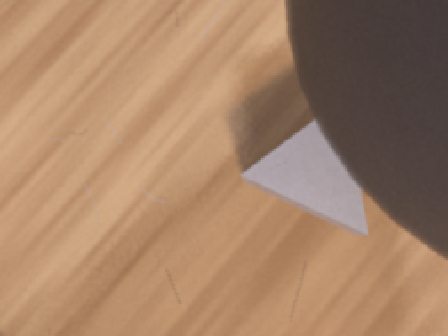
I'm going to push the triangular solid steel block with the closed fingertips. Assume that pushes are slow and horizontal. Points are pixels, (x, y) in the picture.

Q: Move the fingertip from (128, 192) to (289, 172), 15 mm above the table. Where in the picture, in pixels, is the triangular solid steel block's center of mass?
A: (314, 172)

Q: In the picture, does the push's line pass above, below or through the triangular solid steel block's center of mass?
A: Through it

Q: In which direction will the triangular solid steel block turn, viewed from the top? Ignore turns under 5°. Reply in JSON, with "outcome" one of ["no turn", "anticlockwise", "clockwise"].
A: {"outcome": "no turn"}
